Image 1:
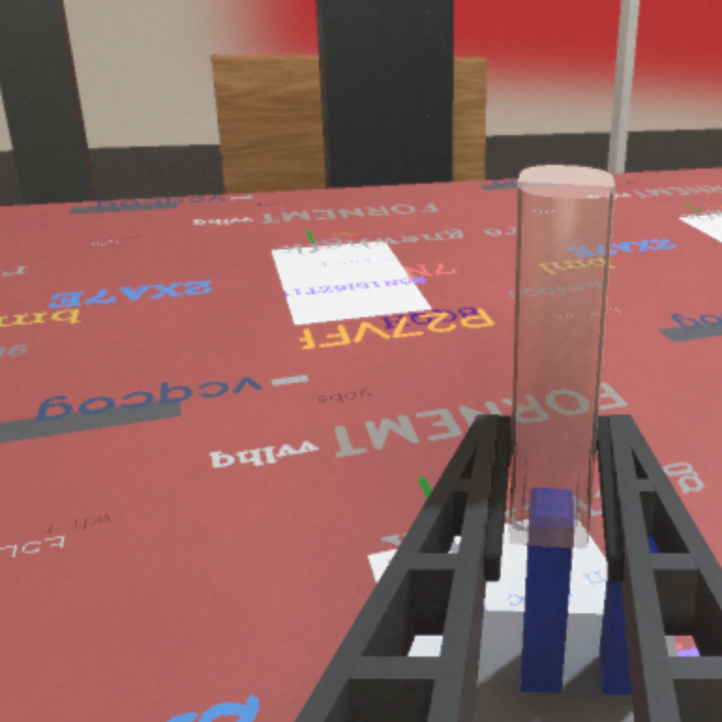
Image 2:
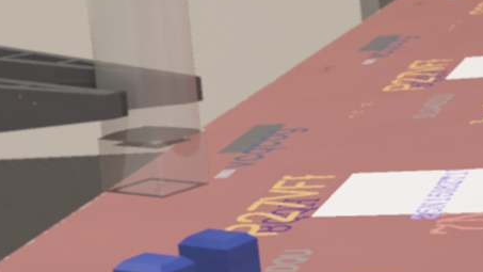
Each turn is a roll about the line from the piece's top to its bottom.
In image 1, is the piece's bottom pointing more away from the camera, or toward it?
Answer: away
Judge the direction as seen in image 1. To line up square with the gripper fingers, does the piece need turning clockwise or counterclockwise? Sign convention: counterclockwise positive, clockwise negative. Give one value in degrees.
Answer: 2
